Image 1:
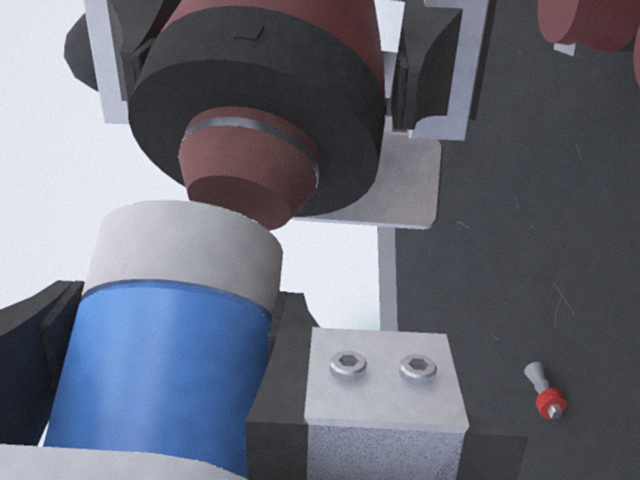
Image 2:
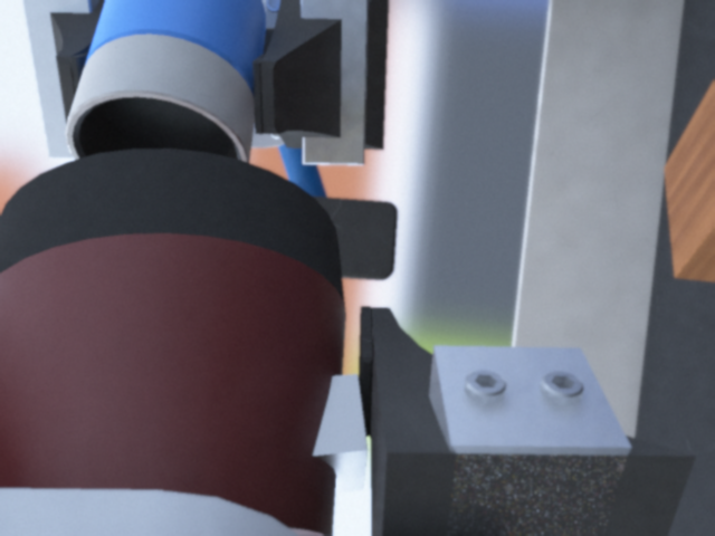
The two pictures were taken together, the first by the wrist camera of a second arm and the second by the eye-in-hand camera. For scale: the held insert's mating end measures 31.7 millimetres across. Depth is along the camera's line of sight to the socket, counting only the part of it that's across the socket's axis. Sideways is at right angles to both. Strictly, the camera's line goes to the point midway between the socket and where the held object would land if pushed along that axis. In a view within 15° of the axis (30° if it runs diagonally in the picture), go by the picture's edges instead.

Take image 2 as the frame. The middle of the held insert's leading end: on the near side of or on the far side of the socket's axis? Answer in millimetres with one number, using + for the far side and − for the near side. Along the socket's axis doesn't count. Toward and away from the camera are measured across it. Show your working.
Image 2: tip at [181, 192], socket at [159, 156]
Image 1: tip at [239, 205], socket at [193, 245]
Let g be the gap along the axis, d the offset away from image 2's camera, and s the offset to the right in image 2
s ≈ 5.3 mm
In image 2 it looks 5.7 mm out along the axis: 0.79 g + 0.62 d - 0.01 s = 5.7
In image 1 it looks 8.2 mm across the axis (right is positive): -0.56 d + 0.83 s = 8.2
Solving: g = 12.6 mm, d = -6.8 mm
So: -6.8

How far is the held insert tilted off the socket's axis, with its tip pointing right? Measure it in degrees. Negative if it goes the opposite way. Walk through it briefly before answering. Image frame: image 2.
Tip at [181, 192]
50 mm back along its center line: [170, 453]
If it were straight, that would be at [132, 454]
The difference has a component of 35.8 px right
At about 6.79 px/mm, that's 35.8 / 6.79 = 5.3 mm
Its rear end leans asin(5.3 / 50) = 6° that way, so its tip points left
So: -6

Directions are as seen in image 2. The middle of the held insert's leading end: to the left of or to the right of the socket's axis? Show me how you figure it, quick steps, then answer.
Tip at [181, 192], socket at [159, 156]
Gap along the axis ≈ 12.5 mm
Pushed straight in, it lands at [190, 142]
Its miss has a component of 27.4 px right
Scale that way ≈ 5.14 px/mm
Offset = 27.4 / 5.14 = 5.3 mm
So: Right
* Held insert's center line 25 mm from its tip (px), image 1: [263, 117]
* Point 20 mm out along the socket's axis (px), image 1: [207, 164]
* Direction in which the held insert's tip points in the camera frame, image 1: [-0.16, 0.87, -0.46]
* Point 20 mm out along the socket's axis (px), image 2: [142, 237]
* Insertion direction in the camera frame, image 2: [0.01, -0.86, 0.51]
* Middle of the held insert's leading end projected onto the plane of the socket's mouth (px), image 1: [232, 256]
